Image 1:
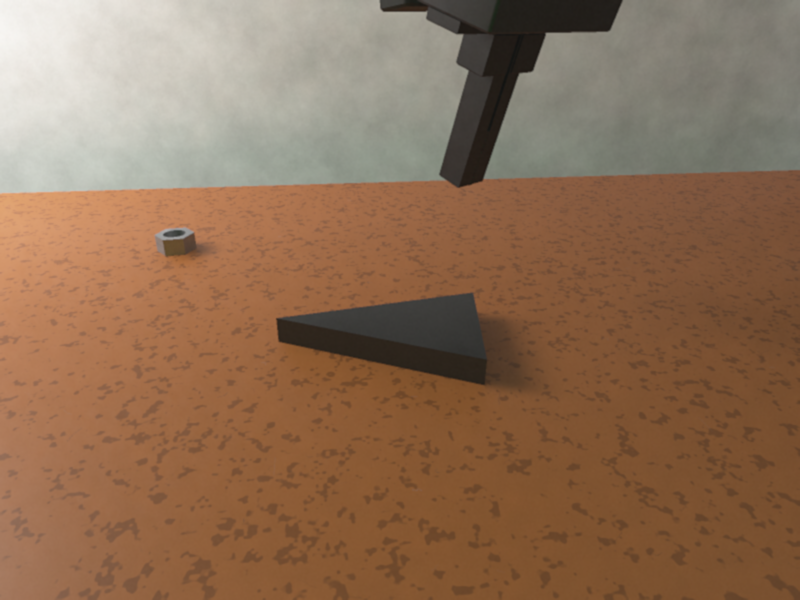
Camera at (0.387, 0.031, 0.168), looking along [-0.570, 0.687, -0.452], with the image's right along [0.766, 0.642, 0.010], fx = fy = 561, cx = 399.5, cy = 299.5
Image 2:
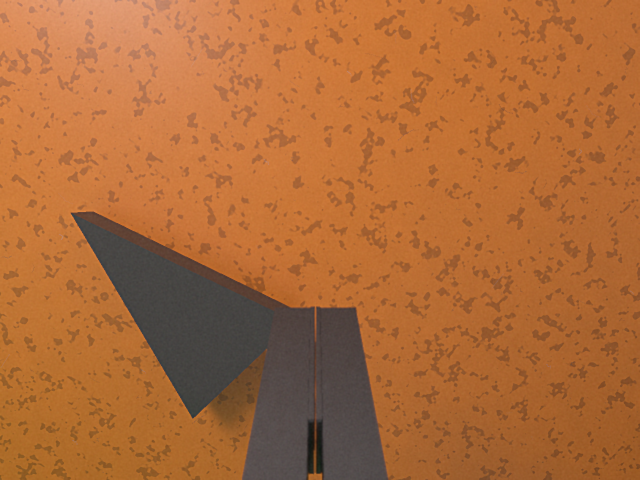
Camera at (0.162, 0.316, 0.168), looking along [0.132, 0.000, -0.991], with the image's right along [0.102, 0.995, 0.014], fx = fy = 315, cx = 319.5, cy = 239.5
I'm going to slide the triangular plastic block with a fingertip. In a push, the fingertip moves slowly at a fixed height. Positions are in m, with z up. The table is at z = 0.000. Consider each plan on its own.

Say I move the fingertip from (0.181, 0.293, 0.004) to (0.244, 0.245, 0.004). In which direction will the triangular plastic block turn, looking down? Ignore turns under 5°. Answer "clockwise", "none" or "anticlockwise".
clockwise

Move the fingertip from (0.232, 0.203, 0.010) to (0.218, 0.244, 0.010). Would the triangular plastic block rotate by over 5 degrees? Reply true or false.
false

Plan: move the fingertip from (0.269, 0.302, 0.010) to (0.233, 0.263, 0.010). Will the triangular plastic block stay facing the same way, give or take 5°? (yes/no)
yes
